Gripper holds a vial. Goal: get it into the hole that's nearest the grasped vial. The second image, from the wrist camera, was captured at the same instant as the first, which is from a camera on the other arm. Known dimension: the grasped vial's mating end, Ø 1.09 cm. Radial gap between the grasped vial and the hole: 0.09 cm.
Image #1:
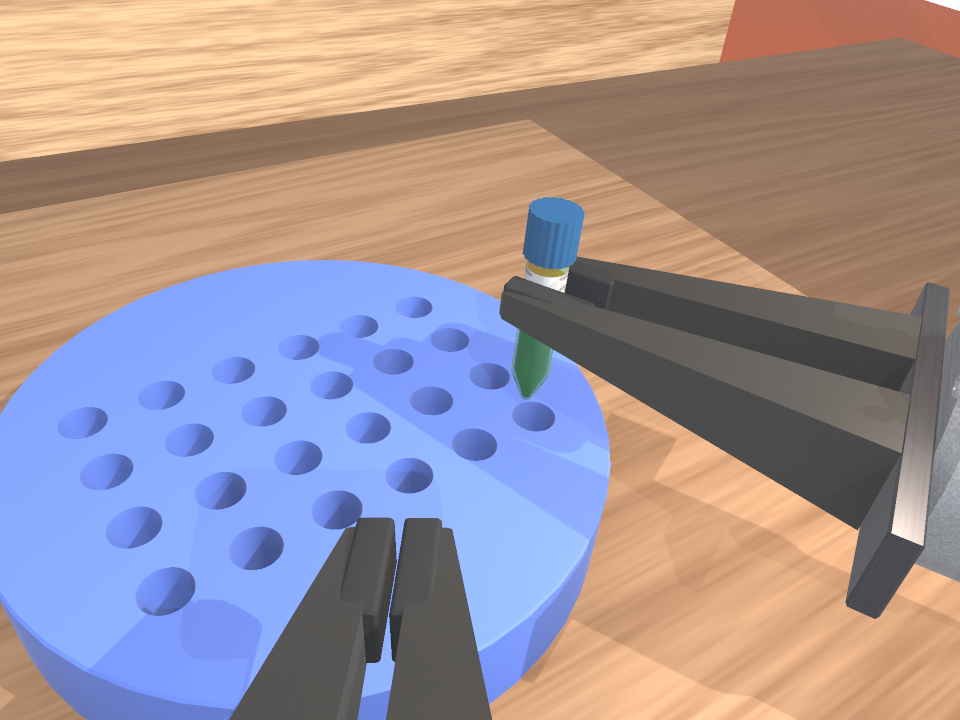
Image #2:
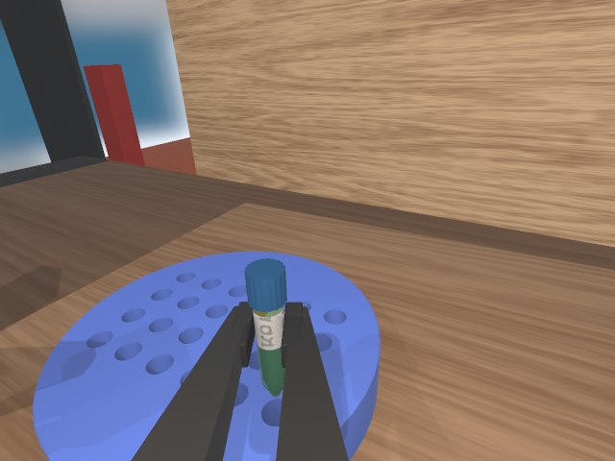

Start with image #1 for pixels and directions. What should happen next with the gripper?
Shift the vial 3.1 mm right and 0.9 mm to the near side. Then slide it straight in.
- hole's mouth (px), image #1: [533, 416]
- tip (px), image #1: [525, 397]
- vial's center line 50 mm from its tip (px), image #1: [550, 246]
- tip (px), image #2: [276, 394]
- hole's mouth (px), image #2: [277, 412]
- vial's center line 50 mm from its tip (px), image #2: [267, 293]
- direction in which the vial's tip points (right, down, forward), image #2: [0.02, 0.90, 0.44]
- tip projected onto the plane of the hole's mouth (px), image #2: [277, 405]
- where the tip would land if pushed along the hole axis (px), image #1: [523, 412]
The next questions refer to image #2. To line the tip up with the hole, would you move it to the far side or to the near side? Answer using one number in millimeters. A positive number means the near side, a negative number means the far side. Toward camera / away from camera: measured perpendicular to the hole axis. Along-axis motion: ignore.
3.2
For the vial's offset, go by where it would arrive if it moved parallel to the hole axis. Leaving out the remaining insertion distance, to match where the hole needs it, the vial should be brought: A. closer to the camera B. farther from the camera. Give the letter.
A
